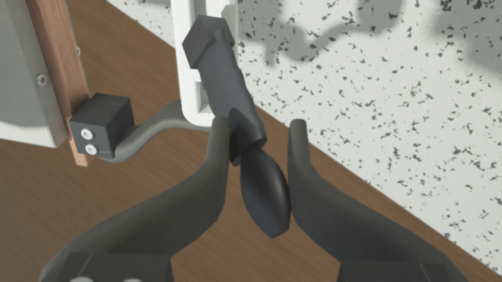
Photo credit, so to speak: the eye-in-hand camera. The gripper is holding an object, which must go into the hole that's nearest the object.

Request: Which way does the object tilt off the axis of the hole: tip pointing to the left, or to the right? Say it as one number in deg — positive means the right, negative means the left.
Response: -29

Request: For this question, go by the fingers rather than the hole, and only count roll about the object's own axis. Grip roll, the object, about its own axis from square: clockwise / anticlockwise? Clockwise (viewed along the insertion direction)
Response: Clockwise

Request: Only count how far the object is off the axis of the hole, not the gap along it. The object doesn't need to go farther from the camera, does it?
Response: No, it doesn't.

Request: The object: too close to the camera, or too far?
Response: Too far

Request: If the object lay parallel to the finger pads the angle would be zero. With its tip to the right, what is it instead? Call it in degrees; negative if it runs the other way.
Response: -21

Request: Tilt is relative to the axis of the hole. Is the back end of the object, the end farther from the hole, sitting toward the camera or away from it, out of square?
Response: Away from it

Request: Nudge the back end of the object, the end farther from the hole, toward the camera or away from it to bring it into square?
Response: Toward the camera

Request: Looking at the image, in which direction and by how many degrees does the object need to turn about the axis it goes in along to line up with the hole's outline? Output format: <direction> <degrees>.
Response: counterclockwise 27
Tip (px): [202, 30]
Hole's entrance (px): [205, 16]
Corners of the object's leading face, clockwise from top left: [198, 13], [223, 17], [205, 45], [181, 42]
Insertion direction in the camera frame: [0.03, -0.62, 0.79]
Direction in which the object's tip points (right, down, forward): [-0.33, -0.86, 0.39]
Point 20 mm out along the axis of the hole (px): [197, 44]
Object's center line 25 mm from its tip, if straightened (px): [190, 71]
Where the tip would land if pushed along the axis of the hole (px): [205, 21]
